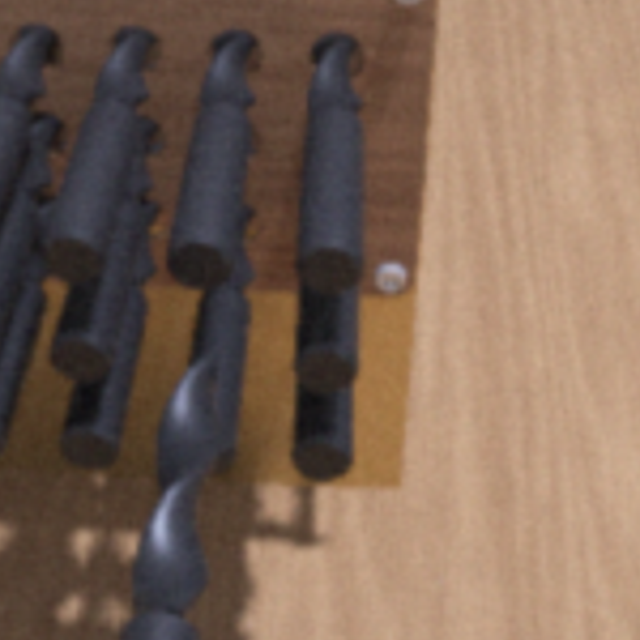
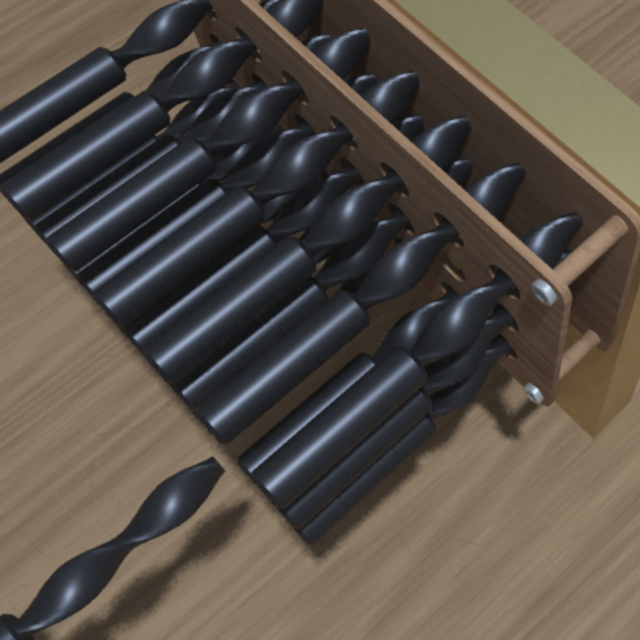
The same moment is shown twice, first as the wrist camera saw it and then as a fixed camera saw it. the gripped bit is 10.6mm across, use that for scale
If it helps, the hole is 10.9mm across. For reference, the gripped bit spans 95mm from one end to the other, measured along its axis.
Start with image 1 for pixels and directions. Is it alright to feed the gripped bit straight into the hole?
Yes. It's lined up and straight, so guide it straight in.
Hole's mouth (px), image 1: [235, 141]
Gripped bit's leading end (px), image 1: [201, 379]
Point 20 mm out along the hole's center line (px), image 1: [227, 194]
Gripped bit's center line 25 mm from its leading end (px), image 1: [184, 489]
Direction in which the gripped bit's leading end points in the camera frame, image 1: [0.04, -0.50, 0.87]
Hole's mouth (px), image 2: [451, 265]
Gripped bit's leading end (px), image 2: [219, 463]
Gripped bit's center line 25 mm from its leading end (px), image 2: [129, 539]
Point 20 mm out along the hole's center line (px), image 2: [393, 315]
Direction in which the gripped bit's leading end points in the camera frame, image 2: [0.71, -0.61, 0.34]
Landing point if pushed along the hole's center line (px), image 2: [451, 266]
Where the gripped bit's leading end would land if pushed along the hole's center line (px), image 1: [236, 141]
